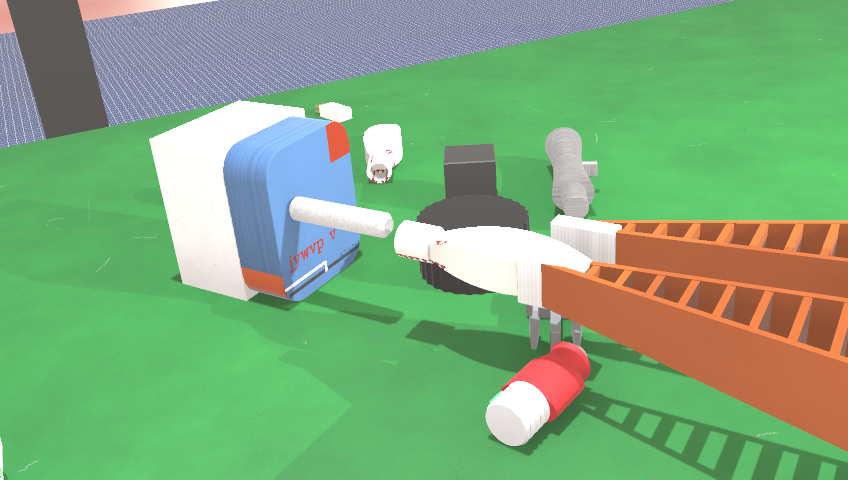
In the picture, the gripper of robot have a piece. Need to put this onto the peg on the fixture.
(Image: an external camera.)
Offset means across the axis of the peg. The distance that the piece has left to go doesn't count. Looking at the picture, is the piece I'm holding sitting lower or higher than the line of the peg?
lower
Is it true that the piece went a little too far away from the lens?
No
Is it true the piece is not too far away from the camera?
Yes
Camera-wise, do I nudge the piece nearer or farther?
farther
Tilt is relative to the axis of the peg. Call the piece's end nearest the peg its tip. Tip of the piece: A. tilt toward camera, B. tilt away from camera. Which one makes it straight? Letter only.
B
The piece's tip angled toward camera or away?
toward
